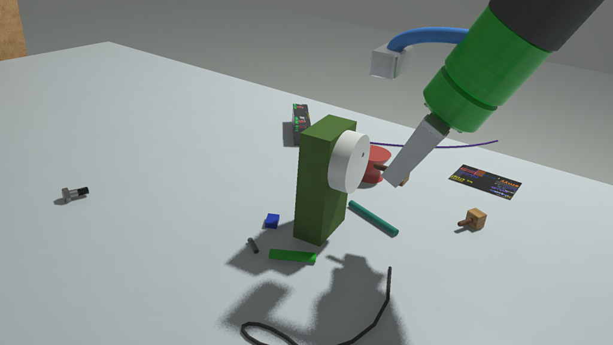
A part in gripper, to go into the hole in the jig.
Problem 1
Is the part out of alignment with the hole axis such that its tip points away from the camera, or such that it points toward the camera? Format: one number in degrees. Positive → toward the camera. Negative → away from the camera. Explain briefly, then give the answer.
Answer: If it were straight, the part would be seen about 74° from end-on
It's seen about 71° from end-on
Its tail end leans 74 - 71 = 3° toward the camera, so its tip points away from the camera
So: -3

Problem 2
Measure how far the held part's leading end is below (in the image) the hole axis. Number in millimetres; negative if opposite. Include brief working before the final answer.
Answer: Tip at (373, 164), hole at (362, 155)
Gap along the axis ≈ 13.7 mm
Pushed straight in, it lands at (361, 161)
Its miss has a component of 6.2 px down in the image
Scale that way ≈ 0.91 px/mm
Offset = 6.2 / 0.91 = 6.8 mm
So: 6.8

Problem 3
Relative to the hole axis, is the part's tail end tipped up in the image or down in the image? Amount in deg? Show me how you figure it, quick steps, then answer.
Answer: Tip at (373, 164)
30 mm back along its center line: (399, 173)
If it were straight, that would be at (399, 172)
The difference has a component of 0.9 px down in the image
At about 0.94 px/mm, that's 0.9 / 0.94 = 1.0 mm
Its tail end leans asin(1.0 / 30) = 2° that way, so its tip points up in the image
So: down, 2°
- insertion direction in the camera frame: [-0.88, -0.27, 0.39]
